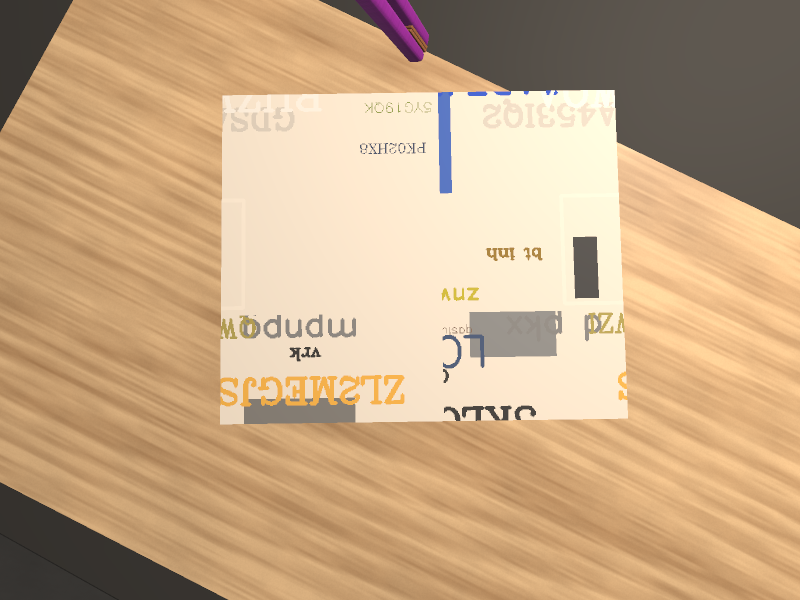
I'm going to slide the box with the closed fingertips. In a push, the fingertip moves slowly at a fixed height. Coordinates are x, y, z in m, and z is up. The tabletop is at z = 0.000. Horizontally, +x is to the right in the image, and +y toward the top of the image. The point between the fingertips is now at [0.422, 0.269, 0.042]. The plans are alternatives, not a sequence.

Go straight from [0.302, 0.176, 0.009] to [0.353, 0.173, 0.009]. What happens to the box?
It slides along with almost no turn.

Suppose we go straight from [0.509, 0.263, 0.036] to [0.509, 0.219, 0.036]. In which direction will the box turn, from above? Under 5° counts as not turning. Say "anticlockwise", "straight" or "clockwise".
clockwise

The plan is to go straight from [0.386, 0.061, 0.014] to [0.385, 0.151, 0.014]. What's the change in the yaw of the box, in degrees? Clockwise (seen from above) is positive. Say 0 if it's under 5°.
24

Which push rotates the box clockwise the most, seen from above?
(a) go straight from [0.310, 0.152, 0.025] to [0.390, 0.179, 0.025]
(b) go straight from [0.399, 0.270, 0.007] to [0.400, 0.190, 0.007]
(a)

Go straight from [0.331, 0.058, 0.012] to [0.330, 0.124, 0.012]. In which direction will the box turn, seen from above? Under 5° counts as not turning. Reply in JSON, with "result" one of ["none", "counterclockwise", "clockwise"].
{"result": "clockwise"}

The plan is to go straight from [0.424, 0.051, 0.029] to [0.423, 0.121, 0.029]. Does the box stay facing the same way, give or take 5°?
Yes

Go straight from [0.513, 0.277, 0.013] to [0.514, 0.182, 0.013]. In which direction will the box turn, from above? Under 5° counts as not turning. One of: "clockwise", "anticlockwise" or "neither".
clockwise

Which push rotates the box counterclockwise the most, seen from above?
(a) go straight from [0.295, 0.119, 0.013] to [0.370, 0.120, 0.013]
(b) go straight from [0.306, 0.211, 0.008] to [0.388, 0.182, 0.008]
(a)

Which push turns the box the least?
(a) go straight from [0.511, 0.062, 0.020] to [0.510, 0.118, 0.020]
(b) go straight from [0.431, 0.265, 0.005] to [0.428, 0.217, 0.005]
(b)

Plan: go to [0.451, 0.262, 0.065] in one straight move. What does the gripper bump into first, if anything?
Nothing
